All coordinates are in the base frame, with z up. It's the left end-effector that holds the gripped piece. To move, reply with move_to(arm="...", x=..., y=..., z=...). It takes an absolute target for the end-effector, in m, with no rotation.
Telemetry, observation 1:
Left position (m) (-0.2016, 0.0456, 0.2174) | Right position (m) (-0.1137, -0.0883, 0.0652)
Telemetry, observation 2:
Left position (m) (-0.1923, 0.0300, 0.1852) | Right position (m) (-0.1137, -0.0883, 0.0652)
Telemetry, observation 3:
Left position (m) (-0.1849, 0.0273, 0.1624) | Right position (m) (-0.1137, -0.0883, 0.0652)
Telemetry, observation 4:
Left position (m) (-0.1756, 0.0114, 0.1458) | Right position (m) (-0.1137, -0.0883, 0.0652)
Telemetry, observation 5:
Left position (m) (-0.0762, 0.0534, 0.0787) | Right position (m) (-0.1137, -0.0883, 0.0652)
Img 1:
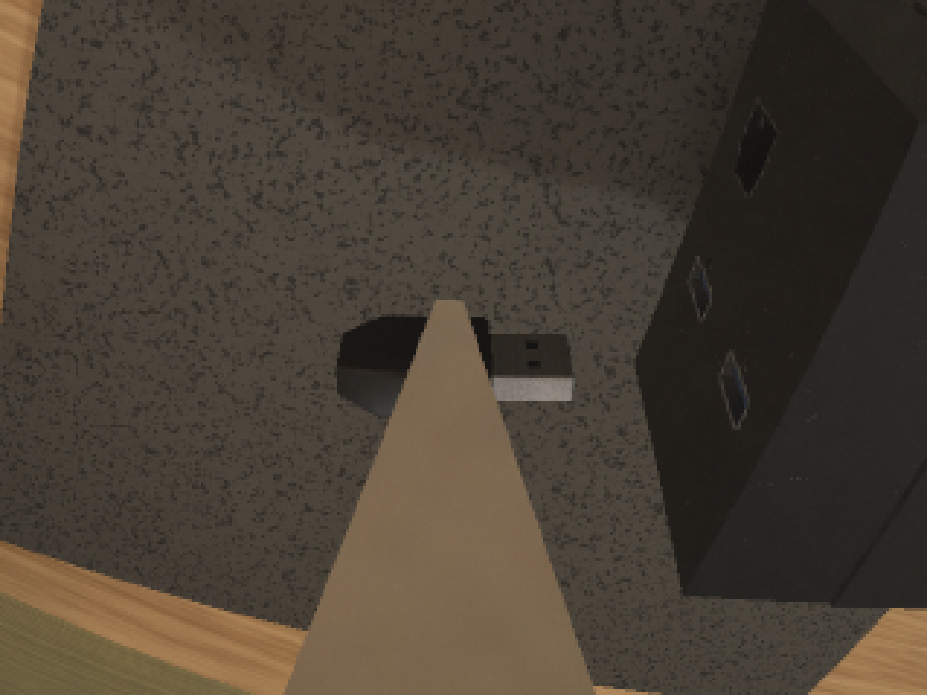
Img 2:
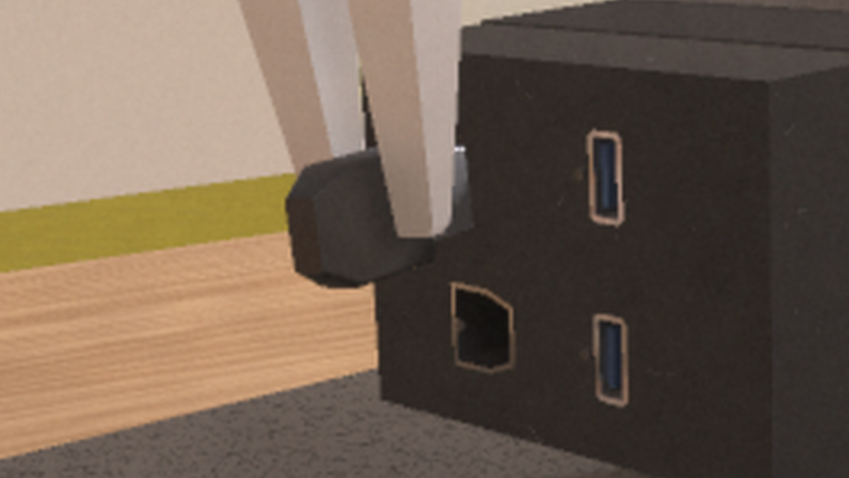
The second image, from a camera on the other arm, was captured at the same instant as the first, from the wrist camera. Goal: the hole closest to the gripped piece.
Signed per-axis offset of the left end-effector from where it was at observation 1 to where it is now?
(0.1254, 0.0078, -0.1387)
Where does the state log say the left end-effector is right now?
(-0.0762, 0.0534, 0.0787)
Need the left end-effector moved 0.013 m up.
move_to(arm="left", x=-0.0762, y=0.0534, z=0.0917)
